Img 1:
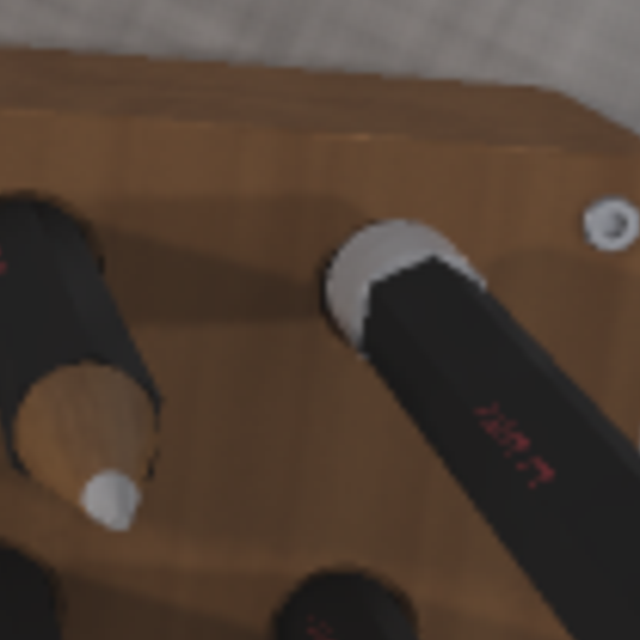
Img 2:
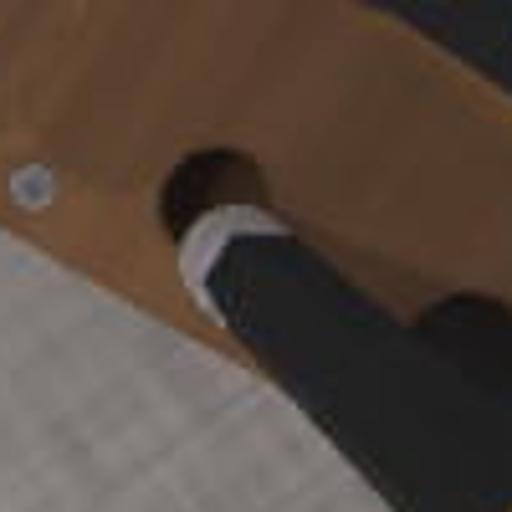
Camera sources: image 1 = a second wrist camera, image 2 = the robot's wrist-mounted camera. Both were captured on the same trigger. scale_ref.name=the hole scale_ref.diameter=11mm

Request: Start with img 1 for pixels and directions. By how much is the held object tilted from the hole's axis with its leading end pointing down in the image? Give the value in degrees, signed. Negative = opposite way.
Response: -4

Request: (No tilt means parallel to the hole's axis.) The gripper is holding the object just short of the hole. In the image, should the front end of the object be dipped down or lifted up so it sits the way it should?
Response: down

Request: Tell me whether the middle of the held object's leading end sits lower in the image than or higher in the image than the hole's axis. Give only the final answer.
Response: Higher

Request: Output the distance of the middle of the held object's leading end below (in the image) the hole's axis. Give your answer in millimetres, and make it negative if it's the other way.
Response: -2.7
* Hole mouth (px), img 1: (388, 294)
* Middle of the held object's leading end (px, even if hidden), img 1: (391, 281)
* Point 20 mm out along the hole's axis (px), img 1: (441, 351)
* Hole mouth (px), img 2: (217, 205)
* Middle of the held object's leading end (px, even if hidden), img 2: (233, 256)
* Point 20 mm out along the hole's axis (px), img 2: (263, 263)
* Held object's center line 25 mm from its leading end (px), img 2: (296, 317)
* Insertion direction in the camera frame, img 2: [0.01, -0.27, 0.96]
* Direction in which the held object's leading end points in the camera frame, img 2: [0.01, -0.19, 0.98]
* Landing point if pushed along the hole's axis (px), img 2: (216, 235)
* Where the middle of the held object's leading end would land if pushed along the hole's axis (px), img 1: (372, 262)

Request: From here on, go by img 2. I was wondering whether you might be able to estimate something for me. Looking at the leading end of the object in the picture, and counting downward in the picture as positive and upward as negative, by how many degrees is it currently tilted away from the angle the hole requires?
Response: +5°

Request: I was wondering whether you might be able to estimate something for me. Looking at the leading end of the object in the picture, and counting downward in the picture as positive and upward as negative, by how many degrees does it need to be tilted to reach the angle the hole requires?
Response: -5°
